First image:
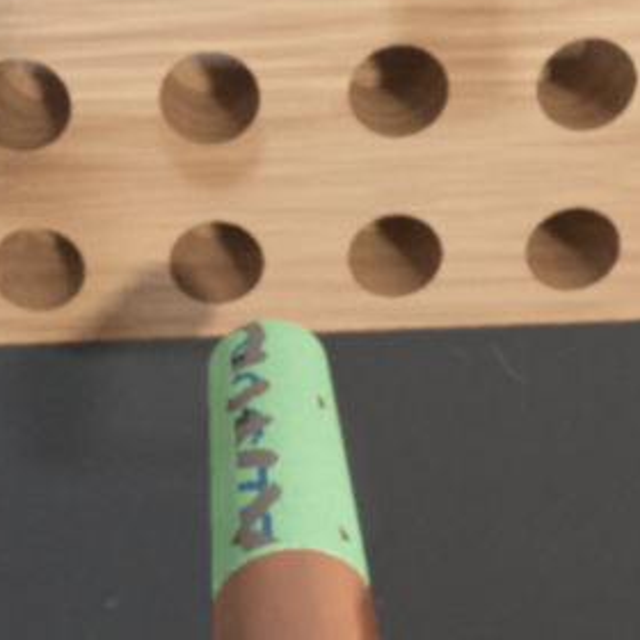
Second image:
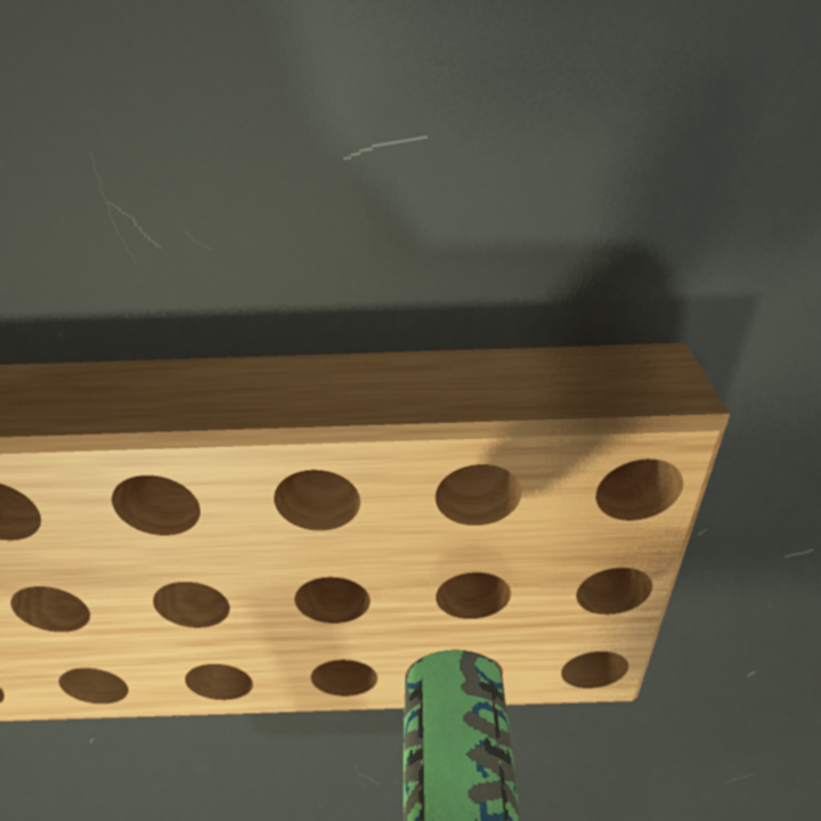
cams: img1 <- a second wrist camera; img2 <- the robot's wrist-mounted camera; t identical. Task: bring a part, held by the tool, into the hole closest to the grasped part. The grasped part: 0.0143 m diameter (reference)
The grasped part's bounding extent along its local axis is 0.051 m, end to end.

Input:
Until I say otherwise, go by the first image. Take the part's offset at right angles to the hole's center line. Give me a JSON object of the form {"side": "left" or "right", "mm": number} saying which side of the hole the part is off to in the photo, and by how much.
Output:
{"side": "right", "mm": 6.4}
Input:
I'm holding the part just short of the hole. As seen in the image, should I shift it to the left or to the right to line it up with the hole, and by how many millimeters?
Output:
To the left, 6.4 mm
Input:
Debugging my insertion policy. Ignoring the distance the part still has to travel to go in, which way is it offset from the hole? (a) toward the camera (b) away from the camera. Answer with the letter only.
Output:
a
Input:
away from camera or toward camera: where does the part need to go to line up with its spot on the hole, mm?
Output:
away from camera, 6.3 mm
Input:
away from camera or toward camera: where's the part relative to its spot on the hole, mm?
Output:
toward camera, 6.3 mm
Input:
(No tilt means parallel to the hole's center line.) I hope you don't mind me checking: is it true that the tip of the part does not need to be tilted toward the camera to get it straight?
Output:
Yes
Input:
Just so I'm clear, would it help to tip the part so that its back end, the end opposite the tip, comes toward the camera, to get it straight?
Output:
Yes
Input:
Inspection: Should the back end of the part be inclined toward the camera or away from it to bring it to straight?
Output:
The back end should be inclined 2° toward the camera.
